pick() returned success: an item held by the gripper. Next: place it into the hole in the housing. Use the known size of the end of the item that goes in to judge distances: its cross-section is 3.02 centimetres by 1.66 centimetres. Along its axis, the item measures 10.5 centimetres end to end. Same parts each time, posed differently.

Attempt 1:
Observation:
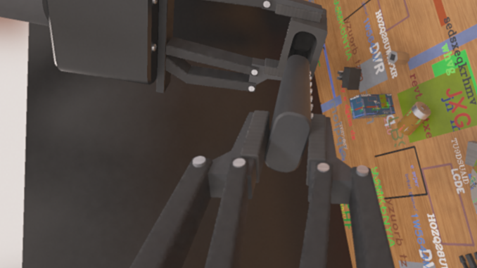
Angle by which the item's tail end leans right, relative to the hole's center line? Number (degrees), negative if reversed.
+1
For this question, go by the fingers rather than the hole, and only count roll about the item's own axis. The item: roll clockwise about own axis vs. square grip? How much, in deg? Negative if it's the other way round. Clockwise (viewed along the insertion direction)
+14
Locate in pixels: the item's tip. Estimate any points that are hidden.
(294, 74)
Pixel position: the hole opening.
(301, 51)

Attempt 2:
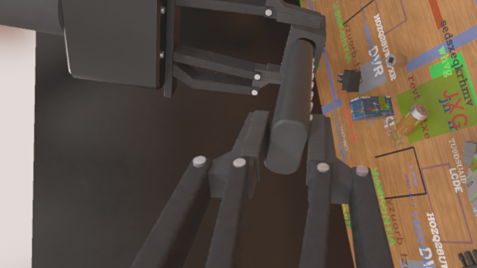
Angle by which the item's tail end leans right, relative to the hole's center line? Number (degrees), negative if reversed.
0
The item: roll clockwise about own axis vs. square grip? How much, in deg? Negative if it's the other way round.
+12
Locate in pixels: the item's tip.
(298, 59)
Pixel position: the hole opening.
(302, 56)
